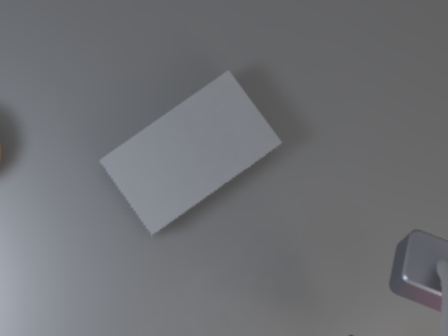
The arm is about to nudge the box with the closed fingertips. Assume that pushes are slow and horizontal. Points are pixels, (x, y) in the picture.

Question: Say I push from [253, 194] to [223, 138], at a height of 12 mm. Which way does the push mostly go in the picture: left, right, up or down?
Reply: up

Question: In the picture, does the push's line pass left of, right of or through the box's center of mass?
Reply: Right of it

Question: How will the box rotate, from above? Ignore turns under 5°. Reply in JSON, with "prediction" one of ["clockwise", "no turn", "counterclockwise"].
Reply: {"prediction": "counterclockwise"}
